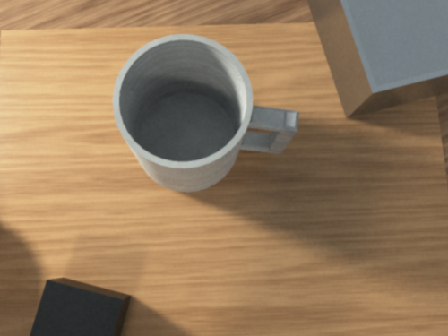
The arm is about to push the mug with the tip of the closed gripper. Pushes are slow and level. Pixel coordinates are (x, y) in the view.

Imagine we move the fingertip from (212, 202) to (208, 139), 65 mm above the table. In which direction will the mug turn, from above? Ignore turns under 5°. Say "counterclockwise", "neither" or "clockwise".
counterclockwise
